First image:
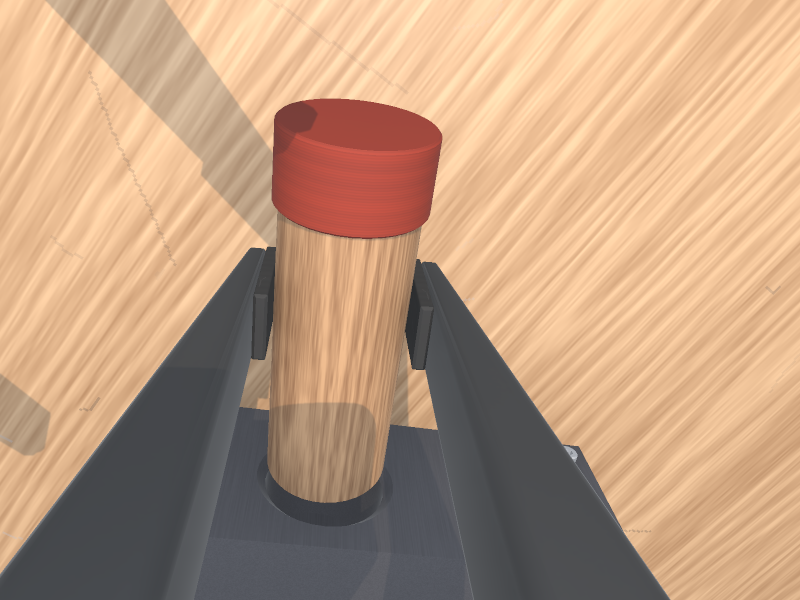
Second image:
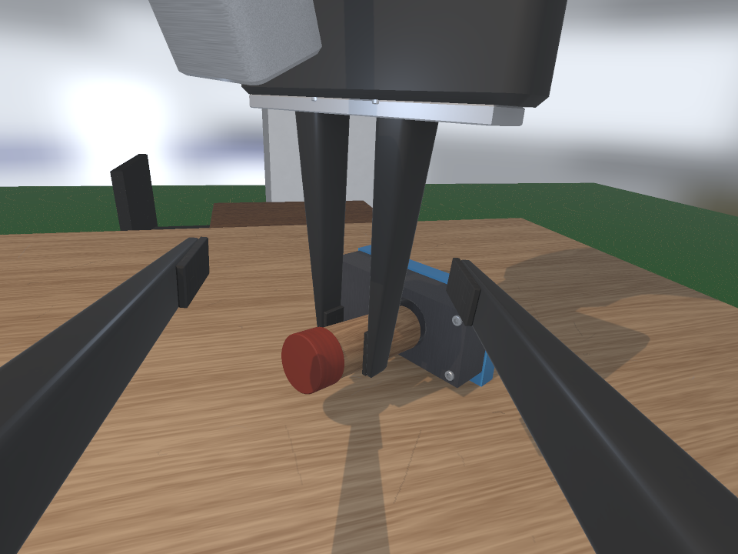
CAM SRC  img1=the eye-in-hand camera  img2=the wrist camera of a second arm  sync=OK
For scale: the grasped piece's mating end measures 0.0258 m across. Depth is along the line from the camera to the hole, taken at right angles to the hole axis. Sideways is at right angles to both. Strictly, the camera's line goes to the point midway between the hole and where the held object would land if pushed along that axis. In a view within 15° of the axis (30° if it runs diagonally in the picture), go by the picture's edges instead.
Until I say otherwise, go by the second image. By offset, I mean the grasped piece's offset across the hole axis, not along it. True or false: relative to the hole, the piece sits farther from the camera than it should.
True
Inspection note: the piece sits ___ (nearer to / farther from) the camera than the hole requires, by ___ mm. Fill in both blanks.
Farther from, 1 mm
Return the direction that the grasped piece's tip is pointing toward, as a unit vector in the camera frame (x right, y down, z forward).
[0.66, -0.13, 0.74]
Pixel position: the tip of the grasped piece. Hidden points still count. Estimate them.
(404,326)
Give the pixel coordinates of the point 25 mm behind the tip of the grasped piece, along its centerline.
(376,336)
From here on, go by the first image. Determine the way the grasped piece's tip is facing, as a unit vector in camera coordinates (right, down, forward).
[-0.13, 0.85, 0.51]
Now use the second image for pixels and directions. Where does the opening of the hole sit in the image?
(406,321)
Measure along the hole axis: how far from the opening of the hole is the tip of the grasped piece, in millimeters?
2 mm
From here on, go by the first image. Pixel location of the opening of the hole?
(326,478)
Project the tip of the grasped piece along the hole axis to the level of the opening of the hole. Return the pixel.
(324,470)
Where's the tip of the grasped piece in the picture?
(325,464)
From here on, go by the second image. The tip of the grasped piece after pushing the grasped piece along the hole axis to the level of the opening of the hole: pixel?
(406,326)
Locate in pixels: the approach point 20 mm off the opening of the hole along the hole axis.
(381,332)
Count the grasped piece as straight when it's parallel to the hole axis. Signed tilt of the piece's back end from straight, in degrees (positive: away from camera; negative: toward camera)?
-8°
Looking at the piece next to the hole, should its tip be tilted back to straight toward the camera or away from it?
Its tip should be tilted back toward the camera.
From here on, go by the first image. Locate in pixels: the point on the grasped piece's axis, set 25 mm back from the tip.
(334,376)
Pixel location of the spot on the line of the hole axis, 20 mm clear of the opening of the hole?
(340,402)
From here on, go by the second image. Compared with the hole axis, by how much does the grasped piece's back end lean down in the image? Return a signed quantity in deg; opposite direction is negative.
-3
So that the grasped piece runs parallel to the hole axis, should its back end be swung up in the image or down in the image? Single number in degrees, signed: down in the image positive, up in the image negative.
3
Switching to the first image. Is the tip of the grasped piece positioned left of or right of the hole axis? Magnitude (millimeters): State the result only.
1 mm left
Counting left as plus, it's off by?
1 mm
